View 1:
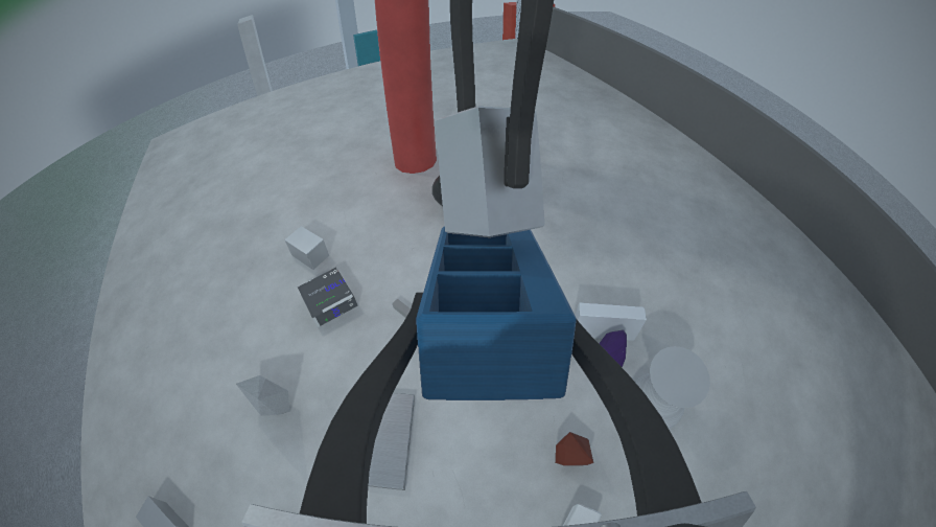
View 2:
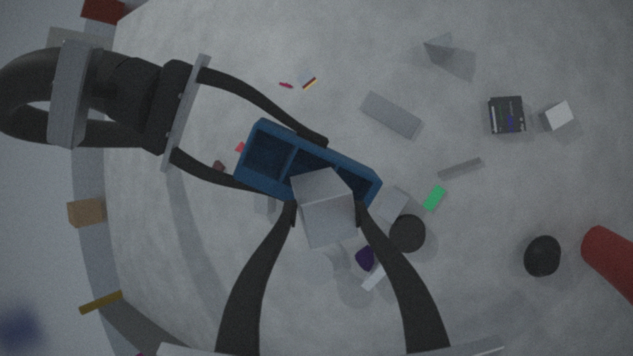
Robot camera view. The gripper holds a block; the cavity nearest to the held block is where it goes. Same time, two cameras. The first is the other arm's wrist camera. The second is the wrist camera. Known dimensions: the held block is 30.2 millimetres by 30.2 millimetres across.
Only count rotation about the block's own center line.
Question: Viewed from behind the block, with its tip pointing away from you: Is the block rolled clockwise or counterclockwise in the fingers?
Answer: Counterclockwise
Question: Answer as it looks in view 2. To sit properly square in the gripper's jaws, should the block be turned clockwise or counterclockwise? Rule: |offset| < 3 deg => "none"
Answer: Clockwise
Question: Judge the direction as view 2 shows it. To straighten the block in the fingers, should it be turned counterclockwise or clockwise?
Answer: Clockwise
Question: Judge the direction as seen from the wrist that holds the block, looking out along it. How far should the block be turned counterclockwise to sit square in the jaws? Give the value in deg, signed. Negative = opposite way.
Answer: -12
